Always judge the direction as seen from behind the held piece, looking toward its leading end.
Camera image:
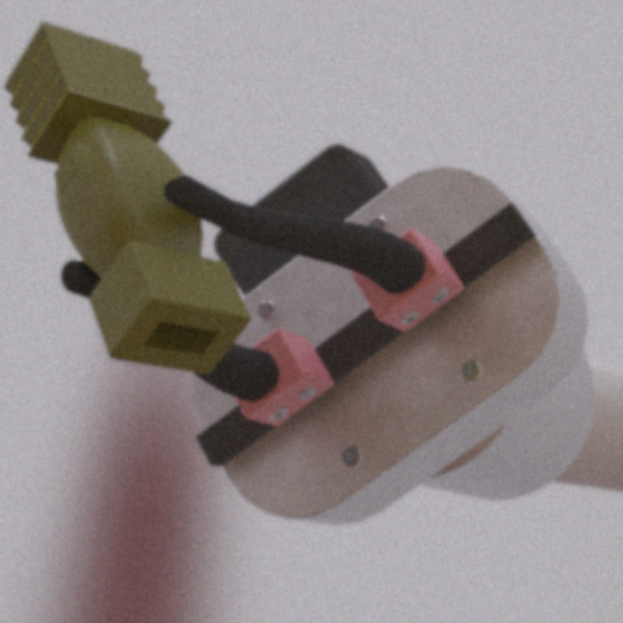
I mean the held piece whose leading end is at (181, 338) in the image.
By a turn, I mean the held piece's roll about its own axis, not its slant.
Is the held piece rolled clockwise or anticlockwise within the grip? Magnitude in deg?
21° clockwise
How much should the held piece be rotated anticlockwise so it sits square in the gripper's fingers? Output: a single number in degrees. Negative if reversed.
21
